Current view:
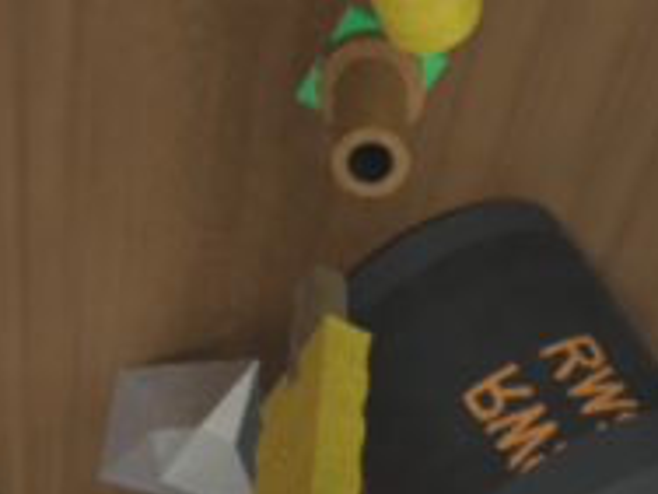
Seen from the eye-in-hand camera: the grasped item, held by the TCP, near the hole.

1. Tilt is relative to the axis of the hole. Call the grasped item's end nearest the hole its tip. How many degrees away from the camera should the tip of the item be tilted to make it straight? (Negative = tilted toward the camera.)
2°
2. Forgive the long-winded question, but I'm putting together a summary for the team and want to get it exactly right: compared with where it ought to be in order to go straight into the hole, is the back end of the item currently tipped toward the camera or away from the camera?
Away
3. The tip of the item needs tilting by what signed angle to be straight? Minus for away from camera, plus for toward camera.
-2°
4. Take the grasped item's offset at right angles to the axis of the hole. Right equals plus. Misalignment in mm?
-4 mm
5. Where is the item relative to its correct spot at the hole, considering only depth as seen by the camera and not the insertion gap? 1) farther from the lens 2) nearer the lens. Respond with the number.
2
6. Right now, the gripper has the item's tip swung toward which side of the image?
Right
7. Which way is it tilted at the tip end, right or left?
right
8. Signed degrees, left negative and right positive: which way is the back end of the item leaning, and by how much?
-2°
